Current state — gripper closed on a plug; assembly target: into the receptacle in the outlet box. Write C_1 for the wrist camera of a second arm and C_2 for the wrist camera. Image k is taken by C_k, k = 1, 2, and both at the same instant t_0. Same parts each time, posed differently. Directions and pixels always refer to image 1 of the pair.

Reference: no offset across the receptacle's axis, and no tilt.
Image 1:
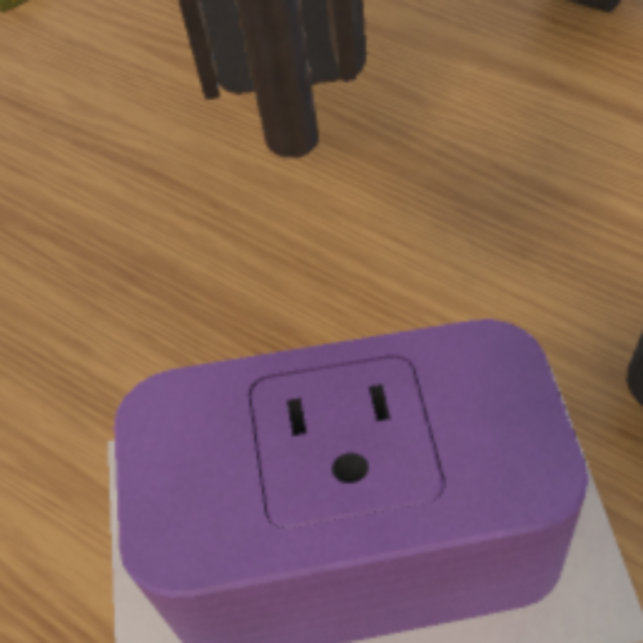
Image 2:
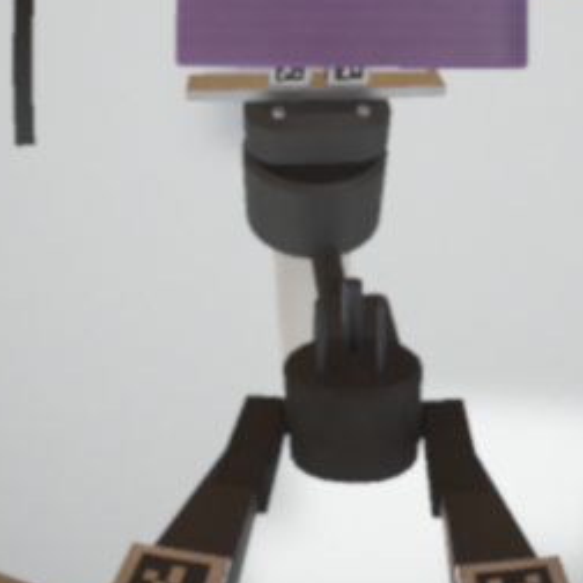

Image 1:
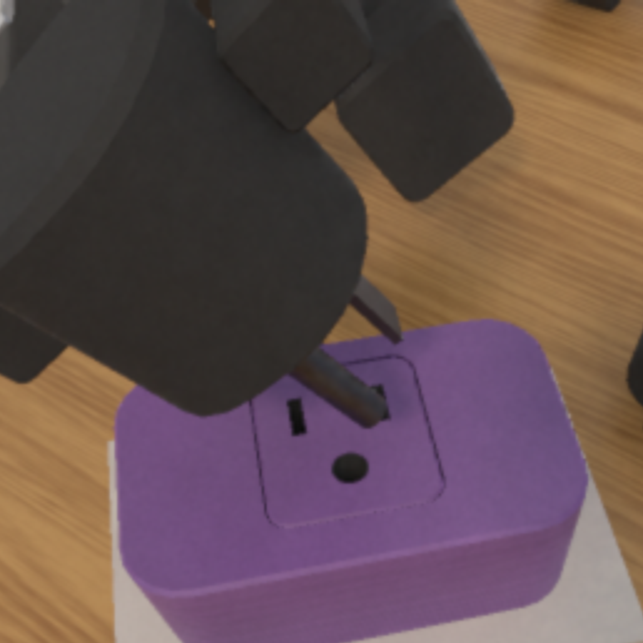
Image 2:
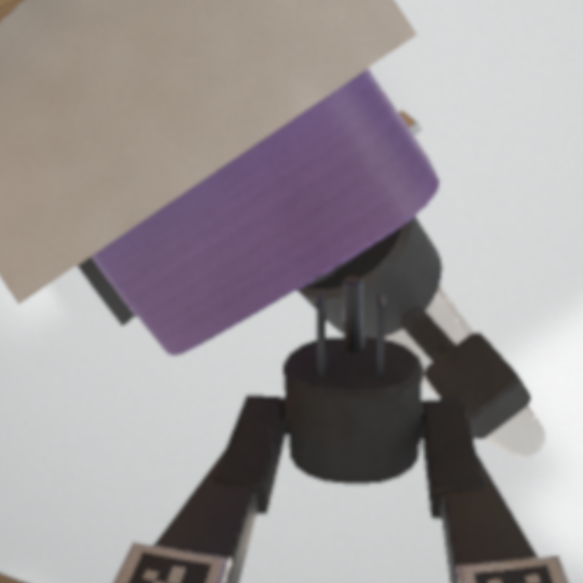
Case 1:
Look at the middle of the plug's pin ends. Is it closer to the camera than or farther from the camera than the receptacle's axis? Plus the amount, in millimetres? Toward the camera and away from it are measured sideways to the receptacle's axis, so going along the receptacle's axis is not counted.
1.3 mm closer
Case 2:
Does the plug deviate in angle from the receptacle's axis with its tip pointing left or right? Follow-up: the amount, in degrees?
34 degrees right
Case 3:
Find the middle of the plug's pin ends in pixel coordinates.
(366, 380)
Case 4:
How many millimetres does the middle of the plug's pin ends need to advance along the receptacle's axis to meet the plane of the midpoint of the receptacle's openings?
12.5 mm
